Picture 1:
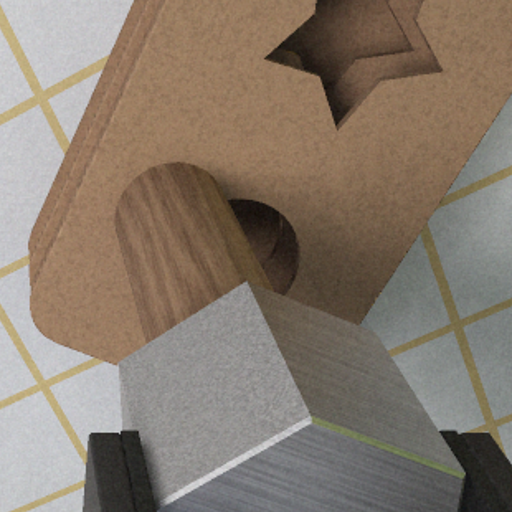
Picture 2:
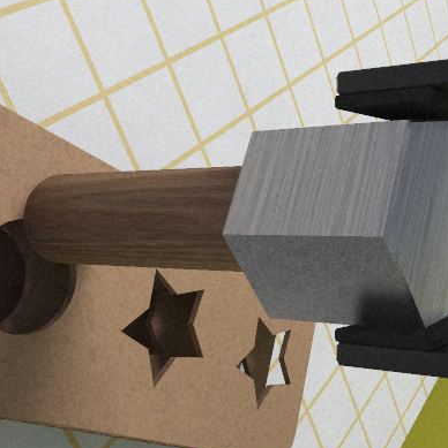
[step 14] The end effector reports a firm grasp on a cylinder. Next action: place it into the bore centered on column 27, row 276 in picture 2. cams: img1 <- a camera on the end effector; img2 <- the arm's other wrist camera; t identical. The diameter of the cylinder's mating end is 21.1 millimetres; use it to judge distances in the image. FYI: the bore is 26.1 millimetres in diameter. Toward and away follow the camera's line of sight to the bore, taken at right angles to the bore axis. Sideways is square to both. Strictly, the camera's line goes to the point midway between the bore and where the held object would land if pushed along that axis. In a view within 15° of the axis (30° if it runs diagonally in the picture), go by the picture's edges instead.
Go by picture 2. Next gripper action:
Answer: Swing the cylinder's back end 2° toward the top of the picture and 2° away from the viewer, pivoting on its tip. Shift the cylinder 13 mm toward the bottom of the picture and 10 mm toward the viewer. Then guide it straight in.

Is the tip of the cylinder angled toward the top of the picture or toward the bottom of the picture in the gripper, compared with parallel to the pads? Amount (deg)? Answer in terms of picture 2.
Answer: 0°

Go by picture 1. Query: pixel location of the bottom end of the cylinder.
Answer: [170, 216]

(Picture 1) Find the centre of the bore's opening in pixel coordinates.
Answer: [231, 263]

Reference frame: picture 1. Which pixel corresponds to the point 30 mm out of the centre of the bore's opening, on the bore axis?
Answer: [261, 331]

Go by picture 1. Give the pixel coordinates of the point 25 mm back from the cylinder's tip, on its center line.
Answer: [192, 273]

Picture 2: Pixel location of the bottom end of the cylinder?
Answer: [65, 218]

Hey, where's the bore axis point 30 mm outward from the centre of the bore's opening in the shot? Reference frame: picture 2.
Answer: [122, 276]

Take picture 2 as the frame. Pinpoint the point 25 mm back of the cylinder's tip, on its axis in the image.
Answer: [138, 218]

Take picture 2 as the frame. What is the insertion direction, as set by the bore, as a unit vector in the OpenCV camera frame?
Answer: [-0.89, 0.04, 0.46]

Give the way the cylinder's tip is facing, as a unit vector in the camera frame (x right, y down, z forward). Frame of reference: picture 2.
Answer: [-0.87, 0.00, 0.50]

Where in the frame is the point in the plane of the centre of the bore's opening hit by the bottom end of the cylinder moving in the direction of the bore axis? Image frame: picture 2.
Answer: [63, 218]

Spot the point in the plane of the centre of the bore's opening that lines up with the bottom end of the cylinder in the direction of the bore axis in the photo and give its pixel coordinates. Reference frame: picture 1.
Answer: [169, 215]

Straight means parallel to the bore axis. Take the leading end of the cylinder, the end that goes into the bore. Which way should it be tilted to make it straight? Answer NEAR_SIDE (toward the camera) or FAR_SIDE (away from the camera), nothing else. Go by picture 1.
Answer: FAR_SIDE
